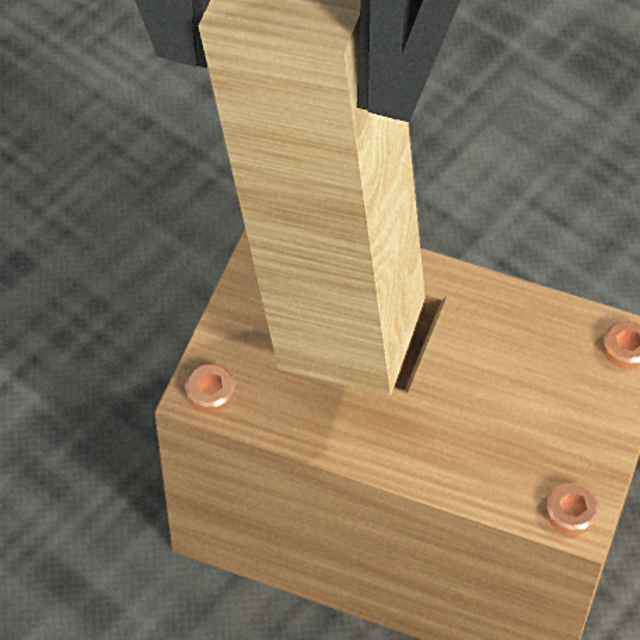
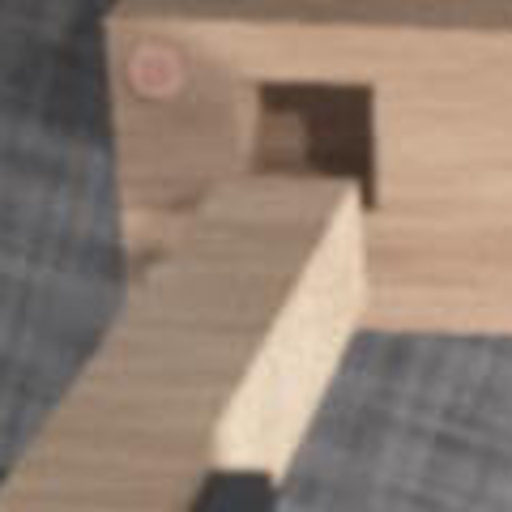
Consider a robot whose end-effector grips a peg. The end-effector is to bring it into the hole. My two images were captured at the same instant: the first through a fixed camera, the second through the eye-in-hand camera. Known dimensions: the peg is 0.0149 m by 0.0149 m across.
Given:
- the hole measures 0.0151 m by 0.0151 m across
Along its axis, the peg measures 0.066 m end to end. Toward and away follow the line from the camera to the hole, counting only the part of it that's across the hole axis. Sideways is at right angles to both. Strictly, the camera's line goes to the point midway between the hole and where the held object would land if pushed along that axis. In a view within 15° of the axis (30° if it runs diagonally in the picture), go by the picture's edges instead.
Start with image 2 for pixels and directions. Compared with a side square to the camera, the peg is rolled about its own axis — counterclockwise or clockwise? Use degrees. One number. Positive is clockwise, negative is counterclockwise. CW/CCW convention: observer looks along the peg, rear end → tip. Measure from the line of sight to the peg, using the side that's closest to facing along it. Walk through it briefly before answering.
Across its tip, its midline runs from (229, 237) to (360, 242)
Square to the camera, that would run from (235, 205) to (353, 273)
So it's rolled about 32° counterclockwise
Answer: -32
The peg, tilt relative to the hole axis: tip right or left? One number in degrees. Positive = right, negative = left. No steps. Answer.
3
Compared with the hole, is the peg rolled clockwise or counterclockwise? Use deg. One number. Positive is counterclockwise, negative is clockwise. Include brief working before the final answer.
Across its tip, its midline runs from (229, 237) to (360, 242)
Matched to the hole, that would run from (229, 234) to (361, 244)
So it's rolled about 2° counterclockwise
Answer: 2
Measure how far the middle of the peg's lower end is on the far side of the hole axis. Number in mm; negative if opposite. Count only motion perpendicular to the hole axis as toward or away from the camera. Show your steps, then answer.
Image 2: tip at (295, 239), hole at (305, 146)
Image 1: tip at (352, 333), hole at (369, 325)
Let g be the gap along the axis, d the offset away from image 2's camera, and s the offset to the right in image 2
s ≈ 3.1 mm
In image 2 it looks 9.8 mm out along the axis: 0.37 g + 0.93 d - 0.02 s = 9.8
In image 1 it looks -1.2 mm out along the axis: 0.54 g - 0.63 d - 0.55 s = -1.2
Solving: g = 9.1 mm, d = 7.0 mm
Answer: 7.0
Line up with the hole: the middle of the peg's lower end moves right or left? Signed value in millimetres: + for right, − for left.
-3.1
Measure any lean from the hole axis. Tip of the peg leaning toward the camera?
Yes
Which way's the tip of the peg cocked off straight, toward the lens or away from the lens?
Toward
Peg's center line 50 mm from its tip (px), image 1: (311, 86)
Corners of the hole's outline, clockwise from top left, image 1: (336, 264), (441, 297), (404, 388), (296, 353)
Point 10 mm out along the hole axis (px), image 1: (372, 282)
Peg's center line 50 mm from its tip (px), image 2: (151, 484)
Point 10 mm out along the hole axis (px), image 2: (290, 178)
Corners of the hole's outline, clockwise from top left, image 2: (234, 80), (370, 85), (373, 211), (241, 206)
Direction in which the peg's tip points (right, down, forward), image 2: [0.09, -0.48, 0.87]
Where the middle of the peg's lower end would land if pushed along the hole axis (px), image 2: (307, 209)
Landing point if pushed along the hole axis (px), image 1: (350, 370)
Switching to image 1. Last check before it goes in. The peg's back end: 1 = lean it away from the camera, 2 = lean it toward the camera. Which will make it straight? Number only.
1
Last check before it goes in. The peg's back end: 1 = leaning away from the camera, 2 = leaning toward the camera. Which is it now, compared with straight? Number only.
2
